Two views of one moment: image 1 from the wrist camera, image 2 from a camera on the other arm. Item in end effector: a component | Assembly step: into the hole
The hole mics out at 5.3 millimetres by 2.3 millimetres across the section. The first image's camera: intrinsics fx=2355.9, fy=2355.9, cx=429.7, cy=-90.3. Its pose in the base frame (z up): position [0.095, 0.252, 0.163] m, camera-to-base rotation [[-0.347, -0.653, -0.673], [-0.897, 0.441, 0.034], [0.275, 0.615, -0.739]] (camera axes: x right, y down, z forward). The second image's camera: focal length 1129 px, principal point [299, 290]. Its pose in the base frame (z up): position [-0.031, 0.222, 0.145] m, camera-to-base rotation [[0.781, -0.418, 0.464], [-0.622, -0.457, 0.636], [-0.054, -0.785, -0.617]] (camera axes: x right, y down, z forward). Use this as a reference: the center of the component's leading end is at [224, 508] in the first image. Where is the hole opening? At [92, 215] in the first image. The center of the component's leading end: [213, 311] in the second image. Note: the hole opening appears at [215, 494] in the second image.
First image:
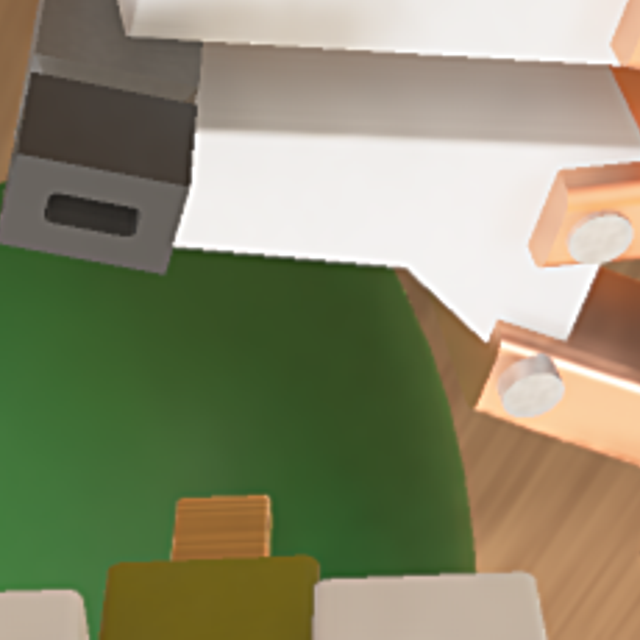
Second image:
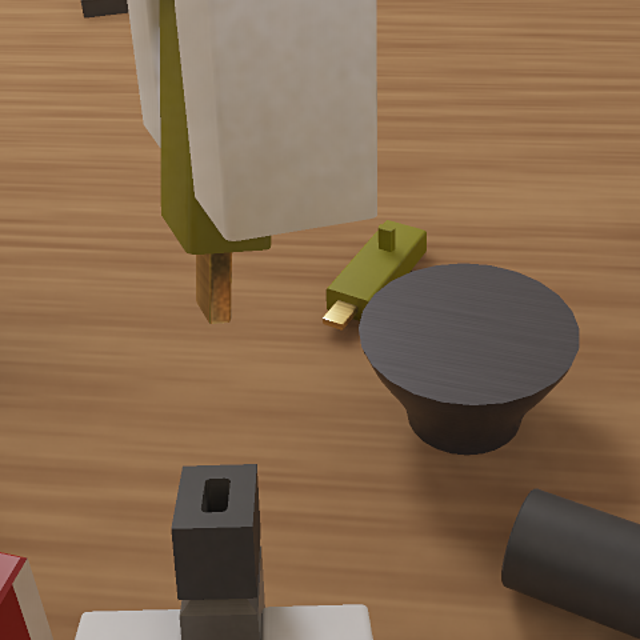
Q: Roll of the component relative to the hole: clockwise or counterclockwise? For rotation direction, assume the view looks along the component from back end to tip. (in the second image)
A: Counterclockwise
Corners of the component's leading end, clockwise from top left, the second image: [195, 301], [216, 299], [231, 322], [209, 324]
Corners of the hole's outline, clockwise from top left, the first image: [49, 191], [142, 209], [134, 238], [42, 221]
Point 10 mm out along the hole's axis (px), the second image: [208, 393]
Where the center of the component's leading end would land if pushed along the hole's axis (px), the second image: [229, 550]
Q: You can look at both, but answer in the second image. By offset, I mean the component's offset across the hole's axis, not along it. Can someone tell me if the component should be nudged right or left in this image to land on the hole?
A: It should be nudged left.
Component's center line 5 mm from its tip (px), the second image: [213, 247]
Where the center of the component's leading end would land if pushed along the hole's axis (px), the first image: [240, 220]
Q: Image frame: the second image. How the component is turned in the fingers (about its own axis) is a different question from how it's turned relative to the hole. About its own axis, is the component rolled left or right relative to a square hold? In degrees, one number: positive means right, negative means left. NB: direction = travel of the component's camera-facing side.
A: 1
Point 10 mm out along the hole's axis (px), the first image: [75, 342]
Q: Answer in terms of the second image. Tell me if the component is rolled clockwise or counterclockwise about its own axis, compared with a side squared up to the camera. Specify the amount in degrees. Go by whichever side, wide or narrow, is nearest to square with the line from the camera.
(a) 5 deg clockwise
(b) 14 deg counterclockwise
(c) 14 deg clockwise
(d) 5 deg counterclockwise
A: b
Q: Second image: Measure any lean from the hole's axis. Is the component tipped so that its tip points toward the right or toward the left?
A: Its tip points toward the left.
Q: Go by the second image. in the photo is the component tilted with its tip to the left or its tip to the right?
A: left
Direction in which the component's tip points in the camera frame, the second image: [-0.04, 0.93, 0.36]
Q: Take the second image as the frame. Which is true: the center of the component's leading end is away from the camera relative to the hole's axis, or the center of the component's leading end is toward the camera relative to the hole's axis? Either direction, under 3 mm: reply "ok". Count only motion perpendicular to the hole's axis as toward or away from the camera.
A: Toward
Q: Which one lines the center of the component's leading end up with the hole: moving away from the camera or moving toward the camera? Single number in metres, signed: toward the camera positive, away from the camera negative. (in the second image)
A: -0.008
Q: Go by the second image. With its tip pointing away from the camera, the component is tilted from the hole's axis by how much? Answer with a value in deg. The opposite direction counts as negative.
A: -1
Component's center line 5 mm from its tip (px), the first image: [218, 584]
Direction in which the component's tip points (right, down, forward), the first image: [-0.02, -0.50, 0.87]
